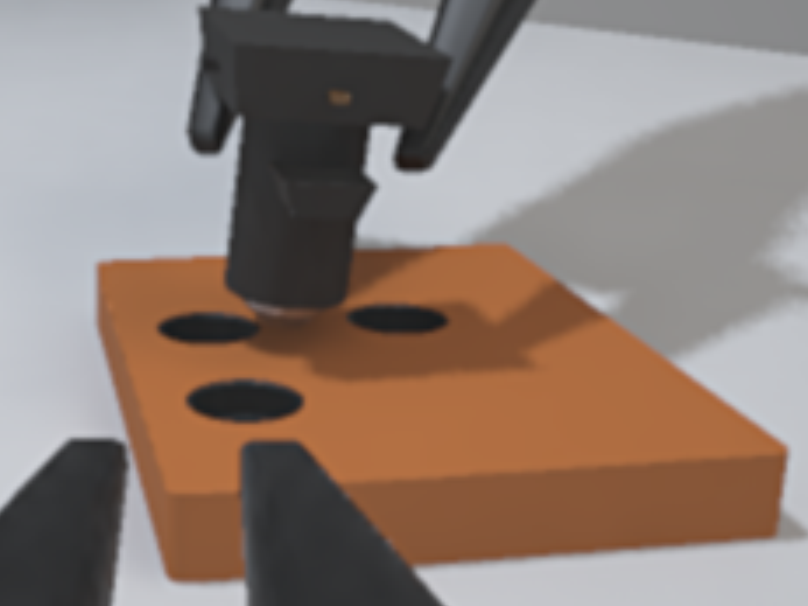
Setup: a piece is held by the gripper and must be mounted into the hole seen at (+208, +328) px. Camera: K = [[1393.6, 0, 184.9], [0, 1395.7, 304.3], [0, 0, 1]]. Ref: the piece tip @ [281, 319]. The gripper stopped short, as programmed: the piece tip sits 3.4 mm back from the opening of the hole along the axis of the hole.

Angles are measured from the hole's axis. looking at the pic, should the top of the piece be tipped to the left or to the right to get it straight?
left
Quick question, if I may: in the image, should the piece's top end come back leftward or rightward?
It should come back 6° leftward.
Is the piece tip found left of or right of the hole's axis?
Right
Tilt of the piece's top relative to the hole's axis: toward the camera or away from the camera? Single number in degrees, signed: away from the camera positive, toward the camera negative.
-2
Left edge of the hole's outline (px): [160, 327]
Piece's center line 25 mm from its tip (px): [298, 189]
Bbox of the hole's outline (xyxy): [160, 312, 256, 344]
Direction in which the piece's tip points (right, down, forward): [-0.09, 0.93, 0.35]
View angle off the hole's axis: 71°
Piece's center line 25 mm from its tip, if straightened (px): [284, 186]
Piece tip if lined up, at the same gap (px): [208, 311]
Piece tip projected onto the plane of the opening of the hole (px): [281, 336]
